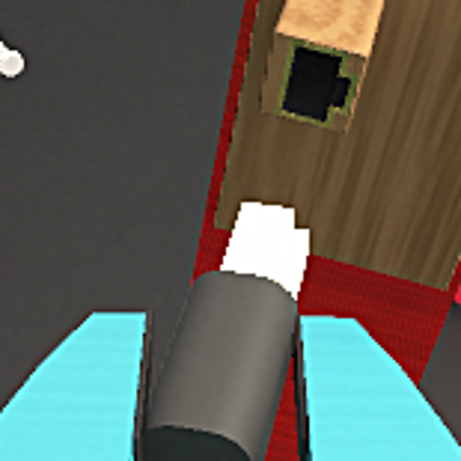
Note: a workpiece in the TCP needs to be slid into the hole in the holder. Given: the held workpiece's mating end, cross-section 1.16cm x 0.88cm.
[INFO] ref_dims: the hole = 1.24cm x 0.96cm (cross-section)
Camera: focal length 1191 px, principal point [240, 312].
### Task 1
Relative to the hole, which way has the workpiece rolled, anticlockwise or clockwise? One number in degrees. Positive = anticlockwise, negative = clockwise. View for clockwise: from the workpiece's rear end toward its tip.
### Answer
9
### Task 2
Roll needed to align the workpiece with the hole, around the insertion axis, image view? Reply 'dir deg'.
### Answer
cw 9
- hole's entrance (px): [311, 84]
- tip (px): [267, 238]
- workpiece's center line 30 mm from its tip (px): [217, 399]
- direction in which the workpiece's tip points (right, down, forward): [0.21, -0.67, 0.71]
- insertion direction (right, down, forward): [0.21, -0.67, 0.71]
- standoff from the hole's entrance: 38 mm
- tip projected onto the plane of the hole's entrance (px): [315, 88]
